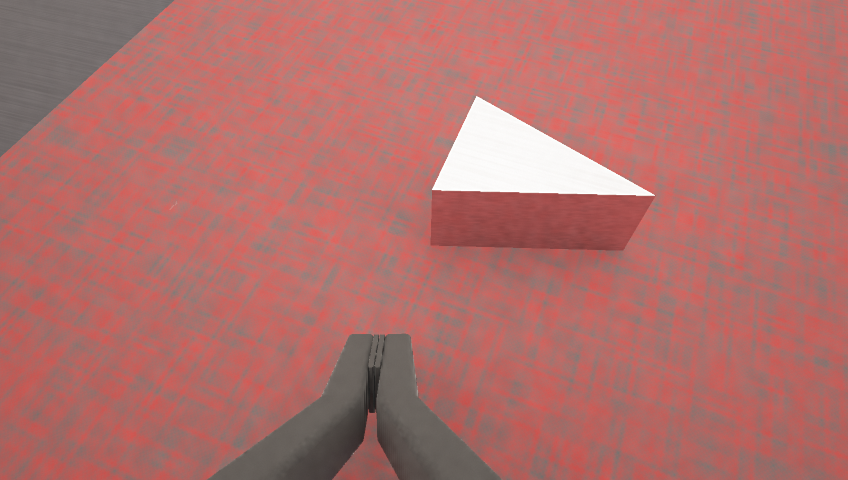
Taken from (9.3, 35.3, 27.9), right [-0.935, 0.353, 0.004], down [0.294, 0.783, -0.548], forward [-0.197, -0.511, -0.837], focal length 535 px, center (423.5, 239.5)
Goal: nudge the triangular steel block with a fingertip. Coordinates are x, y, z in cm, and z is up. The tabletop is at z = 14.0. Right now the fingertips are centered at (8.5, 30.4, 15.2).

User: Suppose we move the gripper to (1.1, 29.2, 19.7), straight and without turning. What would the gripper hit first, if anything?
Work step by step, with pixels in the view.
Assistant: Path of the gripper's tip: (380, 355) to (675, 114)
Height above the table: 1.2 cm to 5.7 cm
Nothing is in the way.
Answer: Nothing
